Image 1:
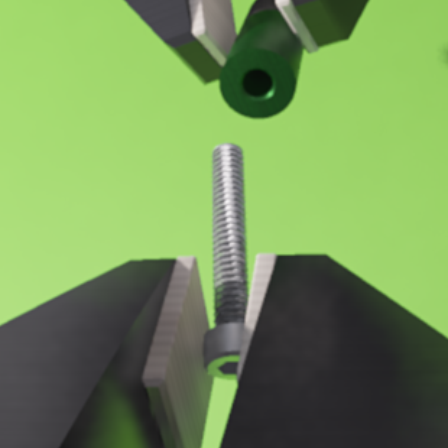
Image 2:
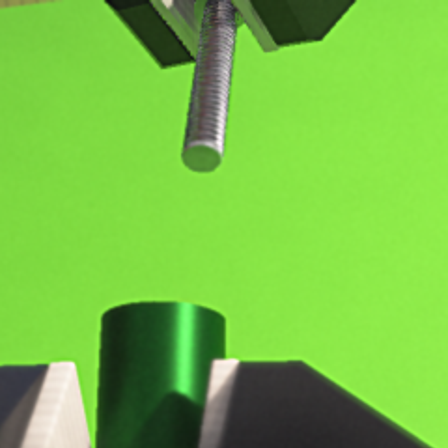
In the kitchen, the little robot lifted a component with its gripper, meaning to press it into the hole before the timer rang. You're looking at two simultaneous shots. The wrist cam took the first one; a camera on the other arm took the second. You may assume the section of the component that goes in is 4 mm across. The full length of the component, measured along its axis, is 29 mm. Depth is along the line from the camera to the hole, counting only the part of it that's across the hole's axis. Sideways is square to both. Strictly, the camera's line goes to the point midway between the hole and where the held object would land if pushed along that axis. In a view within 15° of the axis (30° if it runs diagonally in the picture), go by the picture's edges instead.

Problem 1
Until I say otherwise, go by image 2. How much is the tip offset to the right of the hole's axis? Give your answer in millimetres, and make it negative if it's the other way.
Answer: +2.8

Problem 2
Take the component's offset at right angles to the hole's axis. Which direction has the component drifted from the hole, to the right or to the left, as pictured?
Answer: It has drifted to the right.

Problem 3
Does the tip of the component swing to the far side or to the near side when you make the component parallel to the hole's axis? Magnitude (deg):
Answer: far side, 22 degrees

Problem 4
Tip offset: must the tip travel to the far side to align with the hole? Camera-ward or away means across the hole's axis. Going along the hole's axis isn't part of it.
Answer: no

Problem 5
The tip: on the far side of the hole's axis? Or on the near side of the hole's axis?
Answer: far side
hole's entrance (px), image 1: [257, 84]
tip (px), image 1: [227, 152]
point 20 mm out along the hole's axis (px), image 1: [237, 148]
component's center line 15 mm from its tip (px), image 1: [230, 253]
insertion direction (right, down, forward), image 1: [0.01, -0.68, 0.73]
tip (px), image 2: [202, 159]
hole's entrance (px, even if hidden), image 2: [163, 320]
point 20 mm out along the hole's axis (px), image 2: [174, 116]
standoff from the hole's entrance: 16.3 mm
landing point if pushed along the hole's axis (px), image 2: [195, 325]
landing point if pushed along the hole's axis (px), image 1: [245, 100]

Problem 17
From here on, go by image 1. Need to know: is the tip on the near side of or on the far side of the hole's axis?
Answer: far side

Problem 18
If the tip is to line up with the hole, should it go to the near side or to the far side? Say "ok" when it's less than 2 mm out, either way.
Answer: near side
